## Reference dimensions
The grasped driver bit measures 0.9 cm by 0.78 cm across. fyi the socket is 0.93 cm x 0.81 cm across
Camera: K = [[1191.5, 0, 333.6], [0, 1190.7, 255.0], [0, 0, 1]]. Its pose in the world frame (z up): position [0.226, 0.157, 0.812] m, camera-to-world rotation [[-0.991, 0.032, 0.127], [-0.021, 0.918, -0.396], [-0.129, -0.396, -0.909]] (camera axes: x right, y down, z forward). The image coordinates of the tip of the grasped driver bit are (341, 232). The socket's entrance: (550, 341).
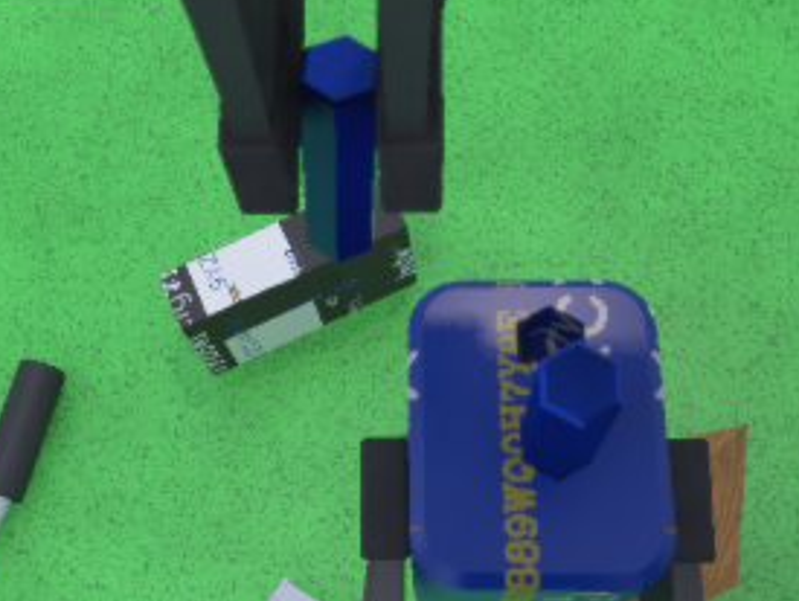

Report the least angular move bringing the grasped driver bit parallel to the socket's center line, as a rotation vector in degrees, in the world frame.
[-4, 4, 0]

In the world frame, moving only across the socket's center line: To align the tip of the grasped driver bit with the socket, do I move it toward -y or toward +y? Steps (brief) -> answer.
Move to the right ≈ 25.6 mm, along [-1.00, 0.05, -0.06]
Move further from the camera ≈ -12.0 mm, along [-0.05, -1.00, 0.01]
y: 25.6 × 0.05 + -12.0 × -1.0 = 13.3 mm
Final answer: +y

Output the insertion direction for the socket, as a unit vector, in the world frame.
[0.06, -0.01, -1.00]

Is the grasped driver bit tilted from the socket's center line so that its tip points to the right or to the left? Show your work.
Tip at (341, 232)
30 mm back along its center line: (340, 92)
If it were straight, that would be at (321, 110)
The difference has a component of 17.5 px to the right
At about 10.02 px/mm, that's 17.5 / 10.02 = 1.7 mm
Its tail end leans asin(1.7 / 30) = 3° that way, so its tip points to the left
Final answer: left

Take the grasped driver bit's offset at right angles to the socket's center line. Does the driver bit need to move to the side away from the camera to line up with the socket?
No

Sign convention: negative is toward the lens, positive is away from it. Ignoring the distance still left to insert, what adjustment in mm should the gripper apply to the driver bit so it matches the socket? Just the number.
-12.0

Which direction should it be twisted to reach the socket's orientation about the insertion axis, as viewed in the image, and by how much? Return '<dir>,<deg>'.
counterclockwise,6

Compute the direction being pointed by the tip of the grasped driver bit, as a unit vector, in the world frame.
[0.12, 0.06, -0.99]

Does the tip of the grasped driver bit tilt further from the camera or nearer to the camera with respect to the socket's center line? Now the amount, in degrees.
nearer, 4 deg

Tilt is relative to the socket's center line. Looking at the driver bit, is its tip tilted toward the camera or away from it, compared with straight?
toward

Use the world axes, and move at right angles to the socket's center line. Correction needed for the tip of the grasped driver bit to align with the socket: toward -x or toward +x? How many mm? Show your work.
Move to the right ≈ 25.6 mm, along [-1.00, 0.05, -0.06]
Move further from the camera ≈ -12.0 mm, along [-0.05, -1.00, 0.01]
x: 25.6 × -1.0 + -12.0 × -0.05 = -25.0 mm
Final answer: -x, 25.0 mm

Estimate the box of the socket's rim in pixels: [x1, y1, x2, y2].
[515, 306, 586, 377]

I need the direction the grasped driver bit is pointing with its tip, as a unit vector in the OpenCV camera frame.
[0.01, 0.45, 0.89]

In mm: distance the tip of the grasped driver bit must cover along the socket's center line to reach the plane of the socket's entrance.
2.2 mm

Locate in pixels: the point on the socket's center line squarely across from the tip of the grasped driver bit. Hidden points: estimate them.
(552, 335)

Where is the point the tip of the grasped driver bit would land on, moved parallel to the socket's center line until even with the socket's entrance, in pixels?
(342, 240)
